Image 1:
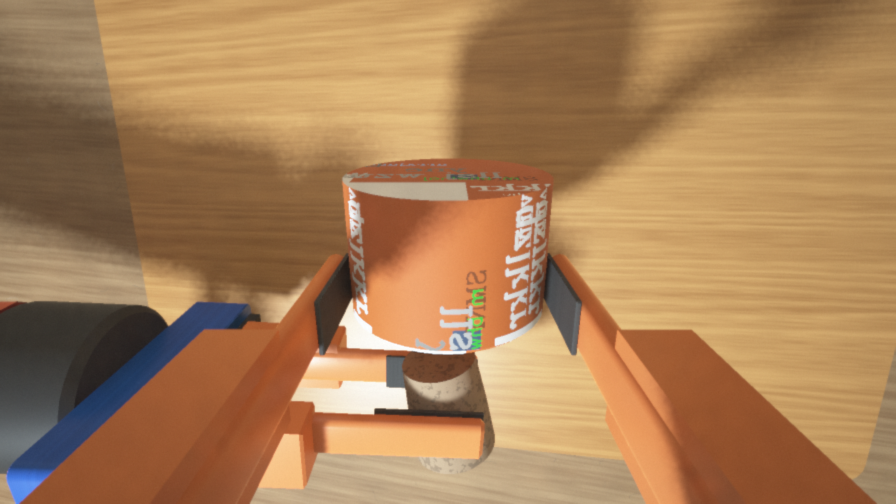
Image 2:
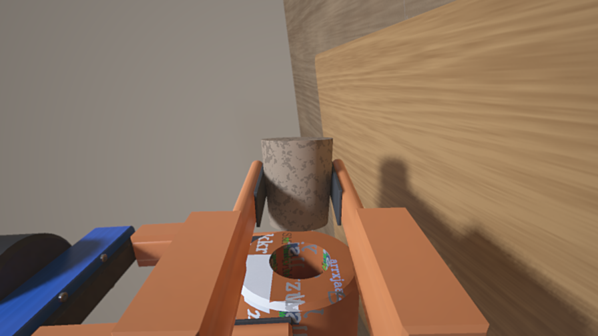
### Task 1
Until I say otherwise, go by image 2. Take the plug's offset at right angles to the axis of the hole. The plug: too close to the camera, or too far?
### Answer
Too close

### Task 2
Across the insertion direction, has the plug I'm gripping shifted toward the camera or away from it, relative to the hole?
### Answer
It has shifted toward the camera.

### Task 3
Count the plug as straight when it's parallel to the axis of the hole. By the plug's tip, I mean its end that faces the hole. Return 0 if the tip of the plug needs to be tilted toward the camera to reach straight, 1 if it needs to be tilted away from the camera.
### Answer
1
